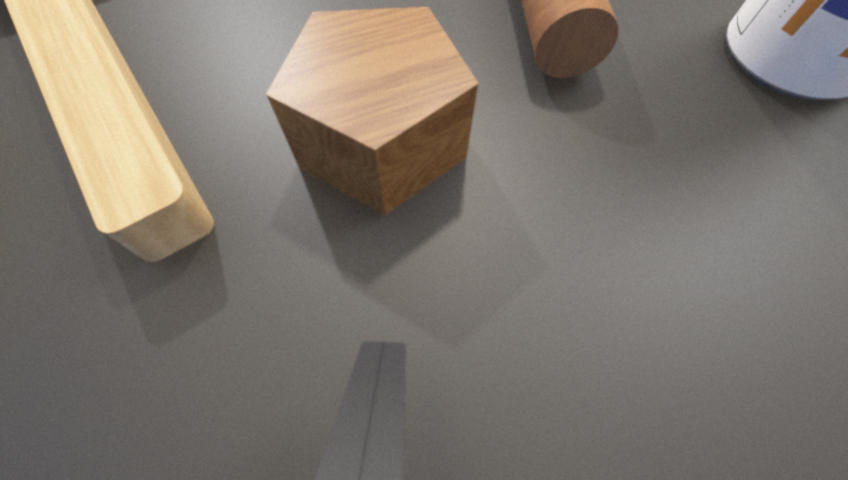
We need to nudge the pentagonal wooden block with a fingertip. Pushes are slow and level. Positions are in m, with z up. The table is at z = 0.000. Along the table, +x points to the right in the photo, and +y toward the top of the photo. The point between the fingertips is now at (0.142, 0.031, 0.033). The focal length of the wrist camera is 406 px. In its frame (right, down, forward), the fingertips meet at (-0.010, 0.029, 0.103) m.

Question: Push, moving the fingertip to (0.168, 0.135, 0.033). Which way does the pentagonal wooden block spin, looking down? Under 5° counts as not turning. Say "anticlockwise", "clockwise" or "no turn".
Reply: anticlockwise
